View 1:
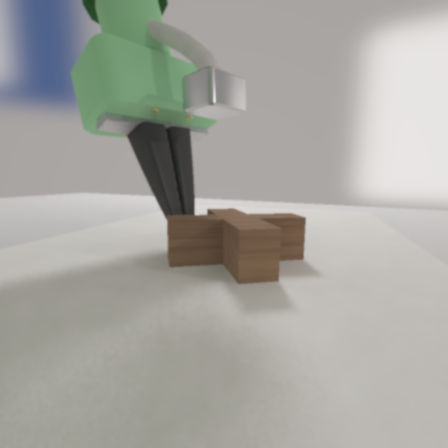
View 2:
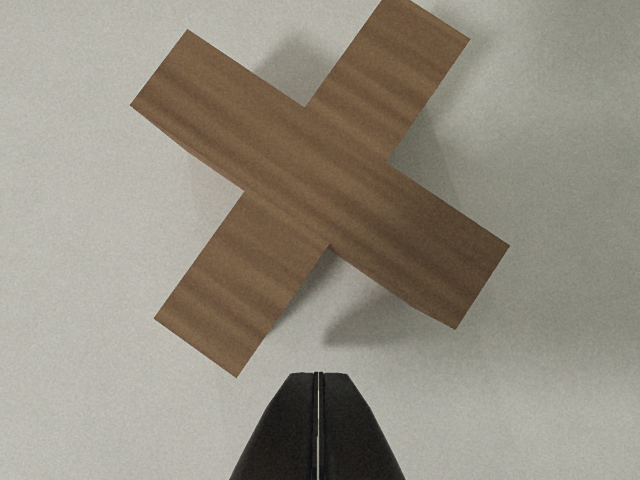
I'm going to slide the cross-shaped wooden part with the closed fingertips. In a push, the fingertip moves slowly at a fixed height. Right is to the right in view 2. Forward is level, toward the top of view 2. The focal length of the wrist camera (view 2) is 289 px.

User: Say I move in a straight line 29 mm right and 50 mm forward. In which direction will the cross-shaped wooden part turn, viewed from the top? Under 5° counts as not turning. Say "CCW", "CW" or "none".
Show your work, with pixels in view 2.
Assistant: The push goes from [318, 377] to [416, 202].
In view 2, it goes mostly up.
The center of mass is at [317, 189].
The push's line passes right of the center of mass.
Pushing up, right of the center of mass, turns it counterclockwise.
Answer: CCW

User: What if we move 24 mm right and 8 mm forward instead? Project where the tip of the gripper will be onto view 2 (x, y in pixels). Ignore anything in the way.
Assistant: [403, 347]
